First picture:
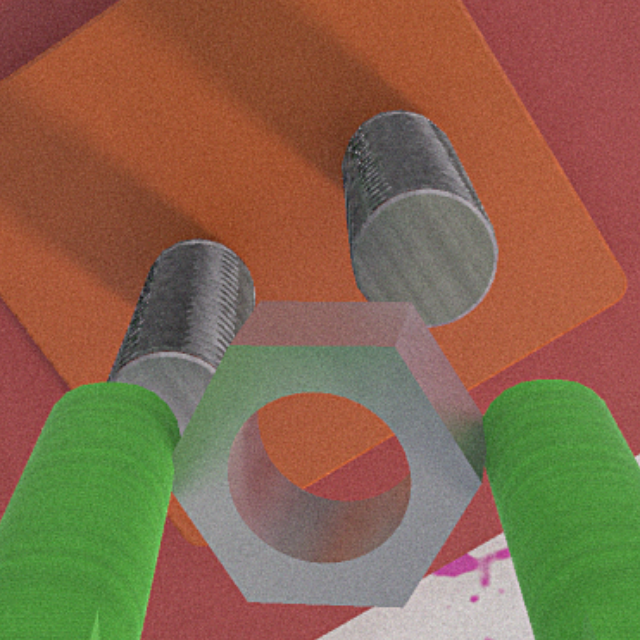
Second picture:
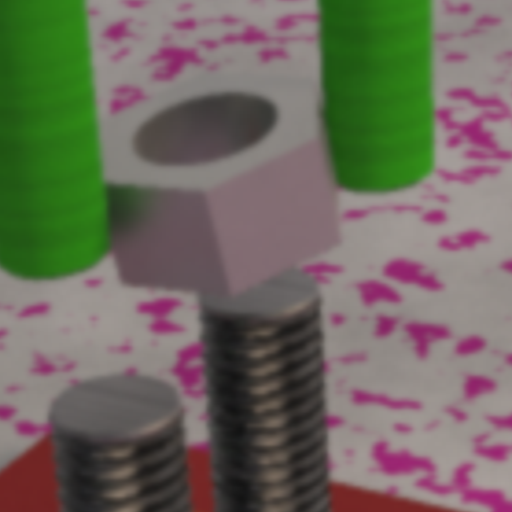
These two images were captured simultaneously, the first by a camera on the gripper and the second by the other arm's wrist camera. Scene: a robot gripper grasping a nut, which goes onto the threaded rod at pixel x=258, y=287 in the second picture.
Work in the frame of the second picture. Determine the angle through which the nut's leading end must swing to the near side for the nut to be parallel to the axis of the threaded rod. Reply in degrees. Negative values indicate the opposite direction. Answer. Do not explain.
+4
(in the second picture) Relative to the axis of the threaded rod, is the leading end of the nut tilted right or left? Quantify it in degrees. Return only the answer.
9 degrees right
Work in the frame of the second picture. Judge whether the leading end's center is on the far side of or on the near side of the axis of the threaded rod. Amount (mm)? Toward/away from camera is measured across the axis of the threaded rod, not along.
15.6 mm to the near side
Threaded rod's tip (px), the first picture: x=426, y=260
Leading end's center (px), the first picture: x=341, y=423
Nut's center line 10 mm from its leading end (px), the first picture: x=324, y=463
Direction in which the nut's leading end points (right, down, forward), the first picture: [0.16, -0.32, 0.93]
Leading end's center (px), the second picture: x=231, y=234
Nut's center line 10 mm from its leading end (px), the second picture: x=212, y=157
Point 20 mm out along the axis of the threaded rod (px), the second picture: x=249, y=135
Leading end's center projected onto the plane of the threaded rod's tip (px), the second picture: x=238, y=345
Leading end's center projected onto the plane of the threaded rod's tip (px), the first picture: x=338, y=373
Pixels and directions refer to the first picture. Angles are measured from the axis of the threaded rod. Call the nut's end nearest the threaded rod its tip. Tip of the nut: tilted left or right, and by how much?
Right by 10°
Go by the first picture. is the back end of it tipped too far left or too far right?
left
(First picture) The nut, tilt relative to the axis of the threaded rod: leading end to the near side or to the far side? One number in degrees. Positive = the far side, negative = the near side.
+2
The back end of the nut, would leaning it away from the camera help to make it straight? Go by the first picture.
Yes
